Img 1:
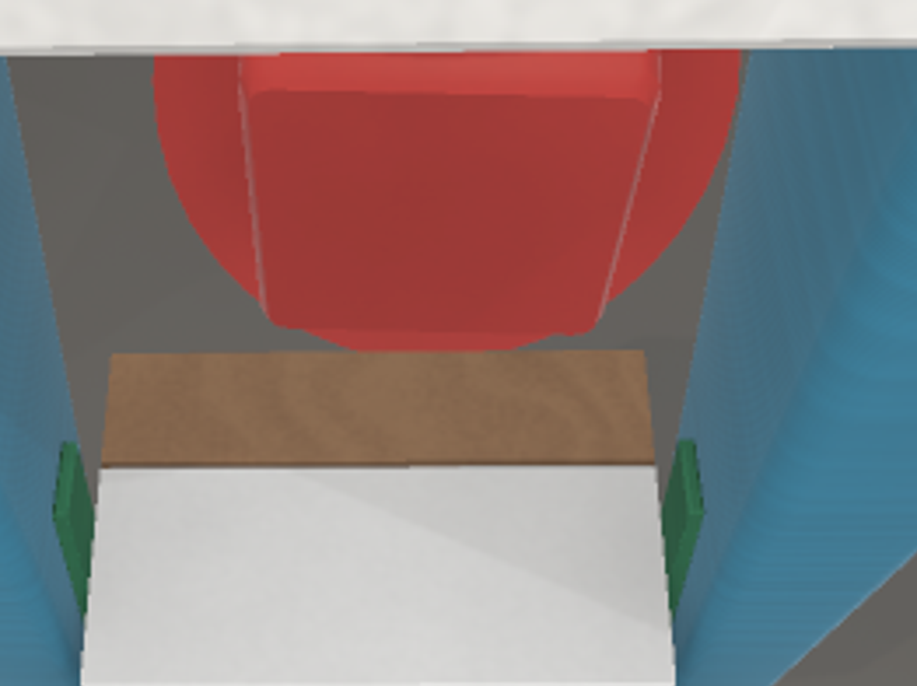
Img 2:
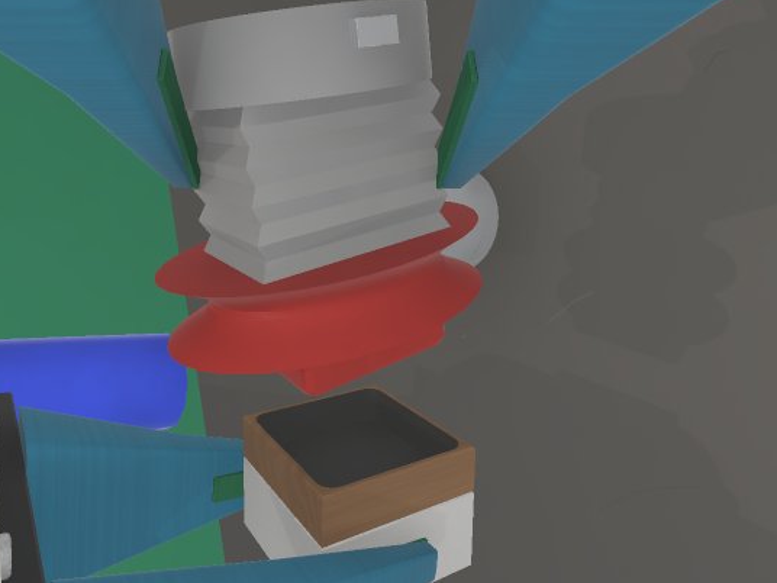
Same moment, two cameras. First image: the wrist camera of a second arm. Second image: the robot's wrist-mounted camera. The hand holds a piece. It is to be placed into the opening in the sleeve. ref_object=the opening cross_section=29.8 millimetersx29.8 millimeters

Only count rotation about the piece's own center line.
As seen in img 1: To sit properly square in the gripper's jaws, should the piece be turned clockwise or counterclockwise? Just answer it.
Counterclockwise

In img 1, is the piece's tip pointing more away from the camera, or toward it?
Toward

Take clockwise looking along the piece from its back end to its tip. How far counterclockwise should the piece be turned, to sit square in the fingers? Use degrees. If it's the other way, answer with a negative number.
-31

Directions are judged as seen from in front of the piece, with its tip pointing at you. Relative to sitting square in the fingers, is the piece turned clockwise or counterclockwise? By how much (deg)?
Clockwise, 31 degrees
